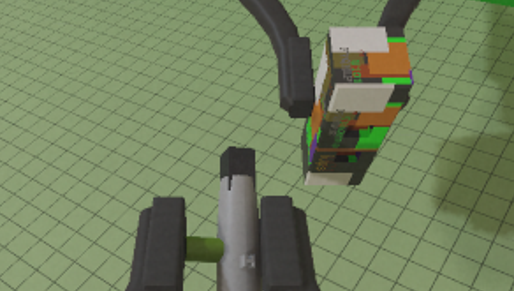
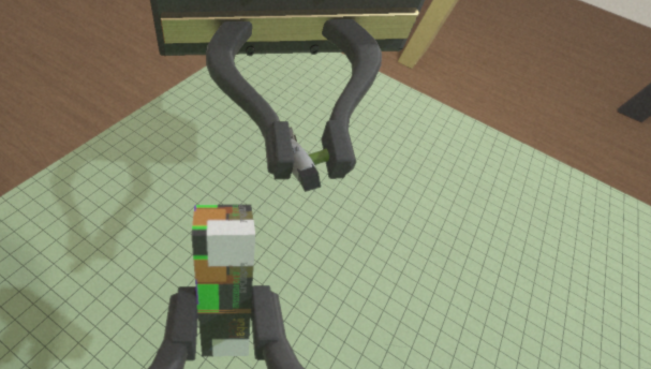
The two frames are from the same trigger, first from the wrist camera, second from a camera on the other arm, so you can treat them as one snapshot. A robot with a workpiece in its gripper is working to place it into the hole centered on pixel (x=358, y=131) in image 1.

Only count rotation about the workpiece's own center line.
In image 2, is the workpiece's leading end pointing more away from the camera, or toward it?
toward
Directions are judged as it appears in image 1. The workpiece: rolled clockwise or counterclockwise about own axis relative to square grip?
clockwise
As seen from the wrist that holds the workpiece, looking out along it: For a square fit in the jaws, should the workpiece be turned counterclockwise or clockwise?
counterclockwise
